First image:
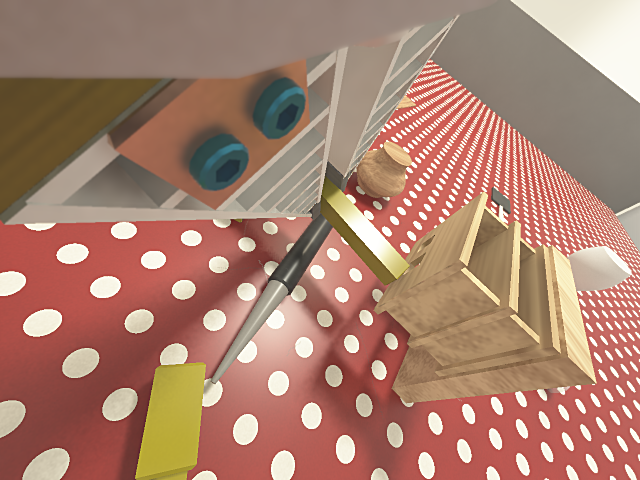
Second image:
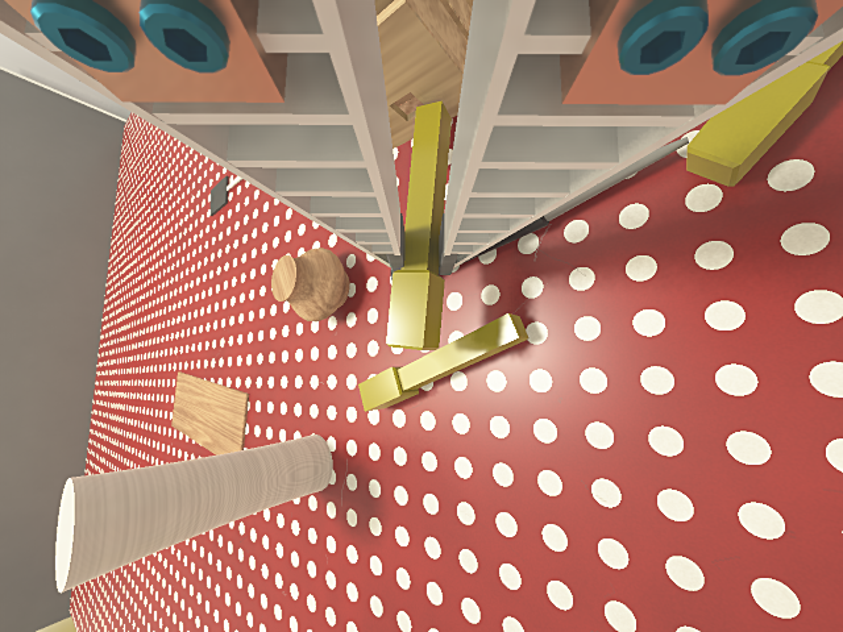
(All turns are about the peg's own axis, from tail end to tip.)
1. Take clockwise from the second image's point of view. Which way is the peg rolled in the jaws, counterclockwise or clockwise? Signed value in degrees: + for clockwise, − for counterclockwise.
-25.2
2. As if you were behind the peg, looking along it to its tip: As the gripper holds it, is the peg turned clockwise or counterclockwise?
Counterclockwise
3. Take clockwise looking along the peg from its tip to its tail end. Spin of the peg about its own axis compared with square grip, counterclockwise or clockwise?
Clockwise
